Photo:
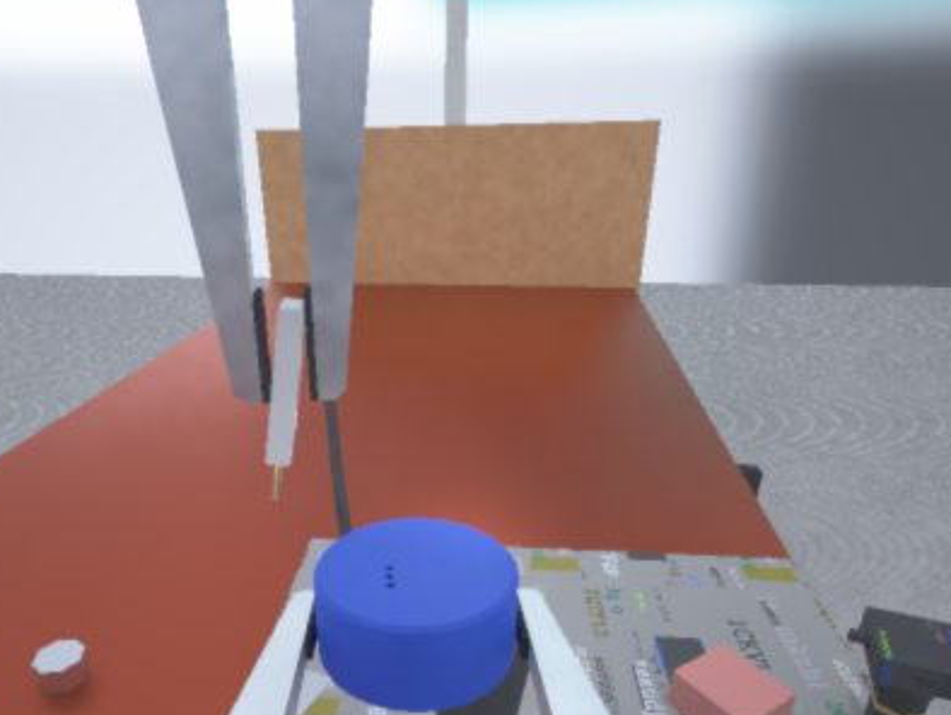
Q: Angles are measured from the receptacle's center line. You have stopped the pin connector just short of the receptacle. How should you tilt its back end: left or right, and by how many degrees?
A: Left, 10°
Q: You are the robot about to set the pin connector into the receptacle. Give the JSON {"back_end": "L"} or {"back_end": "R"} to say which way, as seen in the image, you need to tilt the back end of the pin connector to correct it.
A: {"back_end": "L"}
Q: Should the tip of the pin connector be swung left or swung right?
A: It should be swung right.
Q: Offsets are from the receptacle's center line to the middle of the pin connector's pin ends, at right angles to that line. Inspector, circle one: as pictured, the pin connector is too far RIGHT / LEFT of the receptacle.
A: Left
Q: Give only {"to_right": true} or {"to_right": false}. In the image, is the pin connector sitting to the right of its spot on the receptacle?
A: {"to_right": false}
